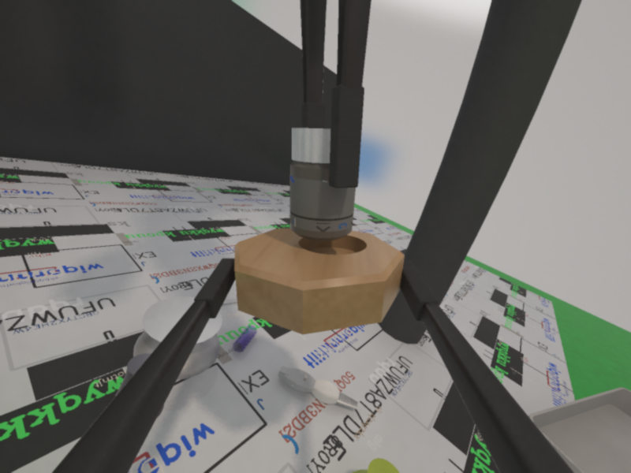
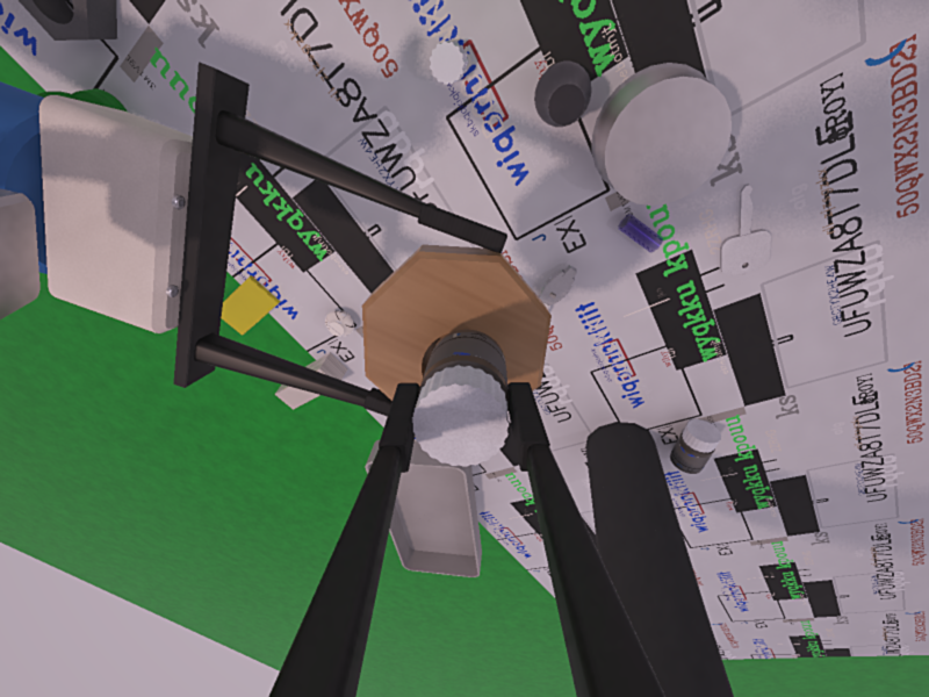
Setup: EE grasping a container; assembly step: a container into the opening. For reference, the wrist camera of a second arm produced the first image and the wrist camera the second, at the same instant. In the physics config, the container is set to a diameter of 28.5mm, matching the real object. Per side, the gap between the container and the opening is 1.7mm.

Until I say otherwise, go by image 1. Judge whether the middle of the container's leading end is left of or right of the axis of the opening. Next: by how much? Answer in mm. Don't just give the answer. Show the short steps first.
Leading end at (320, 231), opening at (332, 242)
Gap along the axis ≈ 5.4 mm
Pushed straight in, it lands at (320, 242)
Its miss has a component of 11.8 px left
Scale that way ≈ 2.13 px/mm
Offset = 11.8 / 2.13 = 5.5 mm
Answer: left, 5.5 mm
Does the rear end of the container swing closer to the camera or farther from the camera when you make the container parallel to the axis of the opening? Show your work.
If it were straight, the container would be seen about 74° from end-on
It's seen about 71° from end-on
Its rear end leans 74 - 71 = 3° closer to the camera, so its leading end points farther from the camera
Answer: farther
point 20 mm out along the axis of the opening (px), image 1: (334, 200)
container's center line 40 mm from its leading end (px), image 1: (324, 139)
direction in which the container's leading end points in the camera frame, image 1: [-0.03, 0.93, 0.37]
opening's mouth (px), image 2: (461, 369)
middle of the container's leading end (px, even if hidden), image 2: (467, 363)
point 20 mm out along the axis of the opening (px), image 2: (461, 393)
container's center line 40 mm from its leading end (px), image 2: (460, 419)
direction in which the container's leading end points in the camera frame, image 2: [0.07, -0.40, 0.91]
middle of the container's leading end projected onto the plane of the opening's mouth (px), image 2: (467, 357)
